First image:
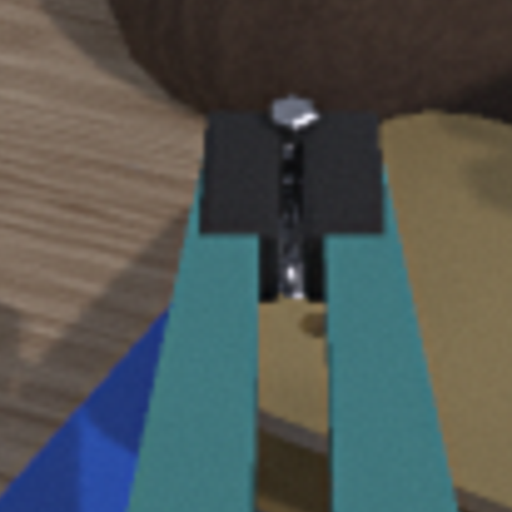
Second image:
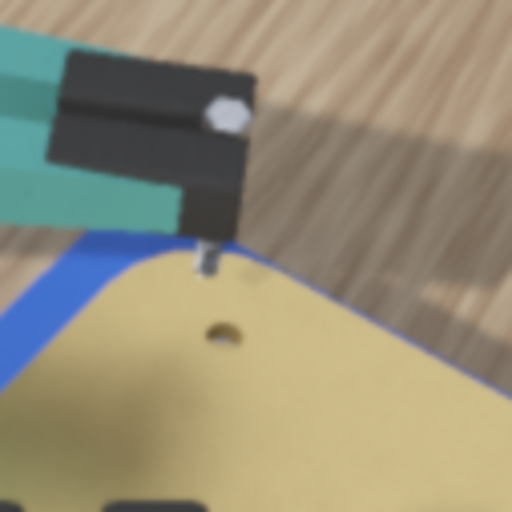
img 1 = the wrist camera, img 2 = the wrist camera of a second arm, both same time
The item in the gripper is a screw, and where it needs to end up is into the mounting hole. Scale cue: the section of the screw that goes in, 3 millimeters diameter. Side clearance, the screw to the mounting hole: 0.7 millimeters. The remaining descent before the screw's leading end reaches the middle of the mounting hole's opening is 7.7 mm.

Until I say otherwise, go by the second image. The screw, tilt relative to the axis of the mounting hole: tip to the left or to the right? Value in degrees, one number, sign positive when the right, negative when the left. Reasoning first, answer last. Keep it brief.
Tip at [206, 269]
20 mm back along its center line: [224, 146]
If it were straight, that would be at [224, 146]
The difference has a component of 0.0 px to the left
At about 9.16 px/mm, that's 0.0 / 9.16 = 0.0 mm
Its tail end leans asin(0.0 / 20) = 0° that way
Answer: 0
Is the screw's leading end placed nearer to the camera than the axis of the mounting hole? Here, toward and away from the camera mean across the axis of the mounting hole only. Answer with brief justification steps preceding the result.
The second image: tip at [206, 269], mounting hole at [224, 336]
The first image: tip at [292, 291], mounting hole at [317, 324]
Let g be the gap along the axis, d the offset away from the second image's camera, and s the offset to the right in the second image
s ≈ -3.2 mm
In the second image it looks 7.2 mm out along the axis: 0.66 g + 0.75 d + 0.01 s = 7.2
In the first image it looks -2.9 mm across the axis (right is positive): -1.0 d - 0.01 s = -2.9
Solving: g = 7.6 mm, d = 2.9 mm
Answer: no
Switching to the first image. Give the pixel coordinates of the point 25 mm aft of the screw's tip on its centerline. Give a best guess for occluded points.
[292, 110]
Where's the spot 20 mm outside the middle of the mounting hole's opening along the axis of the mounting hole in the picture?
[319, 187]
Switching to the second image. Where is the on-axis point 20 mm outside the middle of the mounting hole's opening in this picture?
[242, 218]
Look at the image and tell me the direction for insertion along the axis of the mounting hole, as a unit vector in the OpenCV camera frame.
[-0.05, 0.69, 0.72]
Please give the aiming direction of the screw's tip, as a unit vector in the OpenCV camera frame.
[-0.05, 0.69, 0.72]
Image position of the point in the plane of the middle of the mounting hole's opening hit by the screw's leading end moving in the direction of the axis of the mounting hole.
[200, 313]
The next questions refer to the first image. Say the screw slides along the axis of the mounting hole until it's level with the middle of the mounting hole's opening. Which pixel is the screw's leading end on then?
[292, 342]
